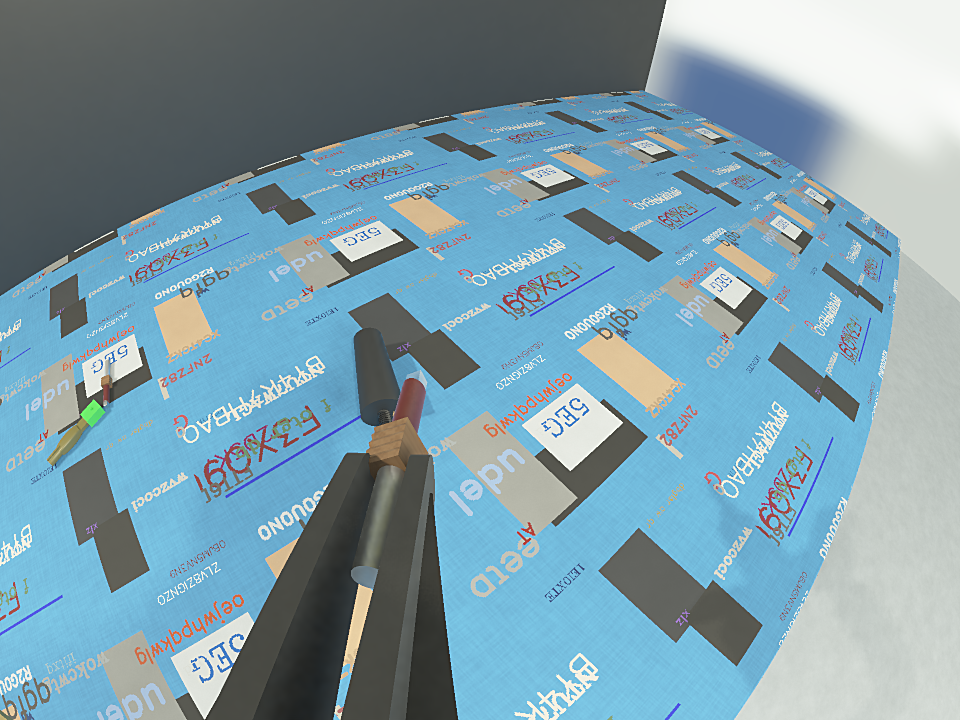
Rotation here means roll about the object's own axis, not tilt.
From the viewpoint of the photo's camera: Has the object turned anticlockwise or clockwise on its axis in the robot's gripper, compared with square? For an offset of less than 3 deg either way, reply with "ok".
Anticlockwise
